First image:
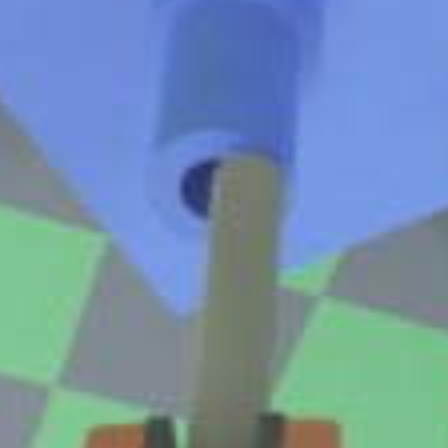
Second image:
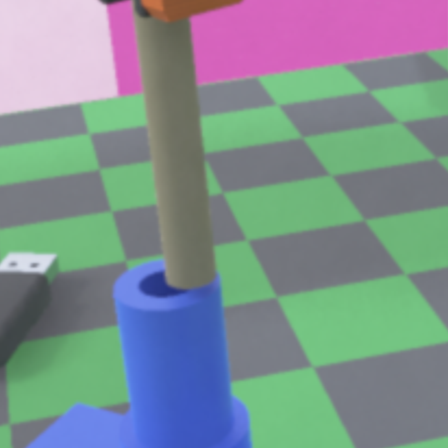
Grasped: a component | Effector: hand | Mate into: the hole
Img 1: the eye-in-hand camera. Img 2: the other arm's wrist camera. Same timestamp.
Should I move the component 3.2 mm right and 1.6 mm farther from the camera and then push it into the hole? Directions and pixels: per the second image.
No. That move goes the wrong way. Shift the component 3.2 mm left and 1.6 mm farther from the camera. Then guide it straight in.
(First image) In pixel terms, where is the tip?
(249, 182)
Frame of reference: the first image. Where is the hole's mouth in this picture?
(220, 191)
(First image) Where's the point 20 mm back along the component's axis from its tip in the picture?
(236, 334)
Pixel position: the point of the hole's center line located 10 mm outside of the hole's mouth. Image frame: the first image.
(213, 263)
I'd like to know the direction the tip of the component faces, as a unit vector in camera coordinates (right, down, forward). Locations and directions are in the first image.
[-0.02, -0.71, 0.70]
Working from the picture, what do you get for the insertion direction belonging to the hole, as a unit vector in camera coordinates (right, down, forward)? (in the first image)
[-0.02, -0.71, 0.70]
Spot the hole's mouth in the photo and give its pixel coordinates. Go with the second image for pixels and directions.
(167, 283)
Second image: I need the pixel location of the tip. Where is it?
(191, 276)
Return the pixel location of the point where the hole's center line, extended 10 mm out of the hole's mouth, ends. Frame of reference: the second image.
(158, 211)
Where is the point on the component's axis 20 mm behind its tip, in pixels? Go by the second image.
(174, 126)
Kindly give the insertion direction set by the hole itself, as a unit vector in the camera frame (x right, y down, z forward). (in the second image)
[0.08, 0.90, 0.43]
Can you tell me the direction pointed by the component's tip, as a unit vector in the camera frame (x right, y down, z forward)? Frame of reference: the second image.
[0.08, 0.90, 0.43]
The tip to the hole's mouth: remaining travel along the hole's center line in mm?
1.4 mm
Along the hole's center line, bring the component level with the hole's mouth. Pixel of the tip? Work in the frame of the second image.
(192, 286)
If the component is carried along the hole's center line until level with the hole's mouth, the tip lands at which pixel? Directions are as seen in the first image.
(250, 172)
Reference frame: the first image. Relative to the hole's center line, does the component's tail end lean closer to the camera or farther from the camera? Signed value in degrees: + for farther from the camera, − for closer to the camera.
0
